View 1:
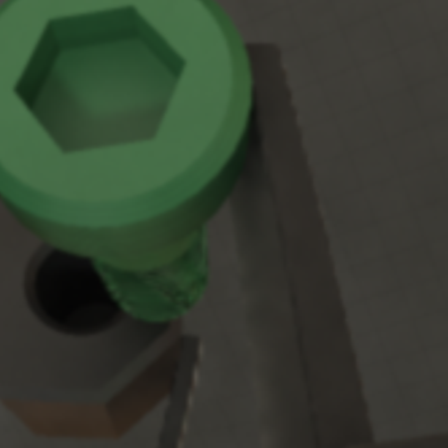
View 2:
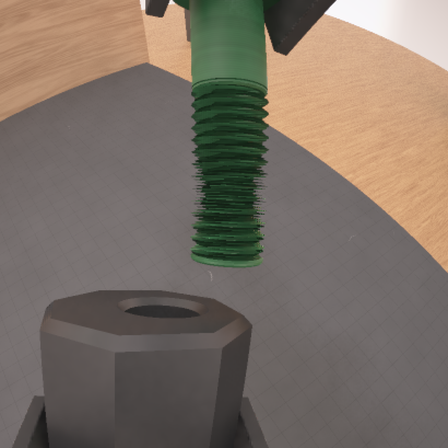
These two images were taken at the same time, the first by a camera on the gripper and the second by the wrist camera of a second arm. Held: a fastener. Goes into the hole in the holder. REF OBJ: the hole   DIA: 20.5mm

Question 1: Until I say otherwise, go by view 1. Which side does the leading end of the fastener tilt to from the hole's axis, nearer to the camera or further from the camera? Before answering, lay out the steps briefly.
If it were straight, the fastener would be seen about 18° from end-on
It's seen about 13° from end-on
Its rear end leans 18 - 13 = 5° nearer to the camera, so its leading end points further from the camera
So: further
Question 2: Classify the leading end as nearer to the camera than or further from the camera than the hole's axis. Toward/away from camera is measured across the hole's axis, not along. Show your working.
View 1: leading end at [158, 274], hole at [81, 281]
View 2: leading end at [226, 260], hole at [162, 306]
Let g be the gap along the axis, d the offset away from view 1's camera, and s the offset to the right in view 1
s ≈ 15.5 mm
In view 1 it looks -2.9 mm out along the axis: 0.31 g + 0.94 d - 0.13 s = -2.9
In view 2 it looks 13.1 mm out along the axis: 0.98 g + 0.2 d + 0.09 s = 13.1
Solving: g = 13.0 mm, d = -5.2 mm
So: nearer
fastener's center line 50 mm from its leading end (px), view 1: [135, 199]
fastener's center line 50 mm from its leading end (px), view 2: [229, 74]
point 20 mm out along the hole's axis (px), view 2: [166, 230]
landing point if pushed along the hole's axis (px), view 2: [222, 308]
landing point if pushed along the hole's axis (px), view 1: [158, 293]
